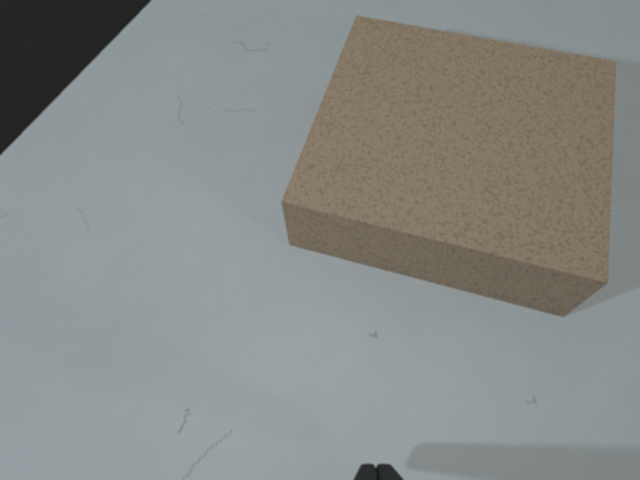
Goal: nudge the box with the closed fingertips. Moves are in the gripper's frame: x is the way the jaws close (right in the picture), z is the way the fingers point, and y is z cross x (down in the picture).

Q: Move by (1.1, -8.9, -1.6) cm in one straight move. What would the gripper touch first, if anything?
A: Nothing
